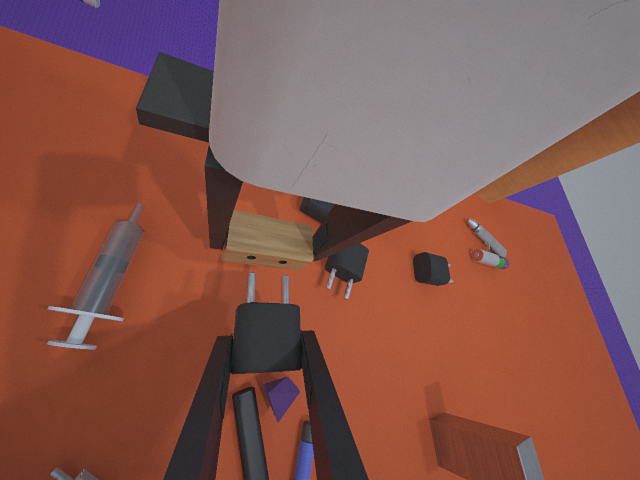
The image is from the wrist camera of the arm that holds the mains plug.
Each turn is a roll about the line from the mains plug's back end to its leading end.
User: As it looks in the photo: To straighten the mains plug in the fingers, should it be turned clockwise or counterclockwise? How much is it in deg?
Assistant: counterclockwise, 13.5°

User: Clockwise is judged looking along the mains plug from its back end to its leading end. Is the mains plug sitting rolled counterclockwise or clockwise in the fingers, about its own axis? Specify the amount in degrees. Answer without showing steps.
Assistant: clockwise, 13.5°

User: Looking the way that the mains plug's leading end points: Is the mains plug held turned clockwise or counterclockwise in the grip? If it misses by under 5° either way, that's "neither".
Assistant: clockwise

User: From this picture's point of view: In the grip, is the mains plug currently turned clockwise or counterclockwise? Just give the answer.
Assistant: clockwise
